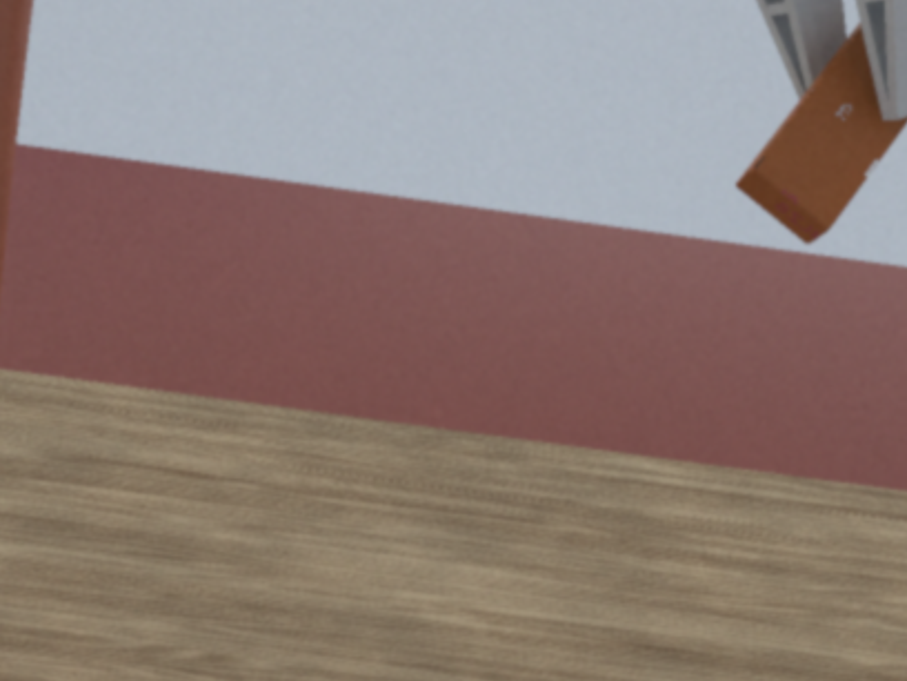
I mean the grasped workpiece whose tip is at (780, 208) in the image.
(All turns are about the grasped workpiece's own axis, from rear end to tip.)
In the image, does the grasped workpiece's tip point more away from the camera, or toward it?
toward

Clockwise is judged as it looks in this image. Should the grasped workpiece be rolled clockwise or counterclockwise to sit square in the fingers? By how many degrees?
clockwise, 27 degrees

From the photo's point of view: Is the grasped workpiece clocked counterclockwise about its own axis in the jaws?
yes

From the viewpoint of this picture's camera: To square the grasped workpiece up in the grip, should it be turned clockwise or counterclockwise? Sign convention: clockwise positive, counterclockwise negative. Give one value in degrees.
27

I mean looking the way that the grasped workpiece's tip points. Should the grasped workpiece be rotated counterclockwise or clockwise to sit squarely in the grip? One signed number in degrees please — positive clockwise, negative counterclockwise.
-27
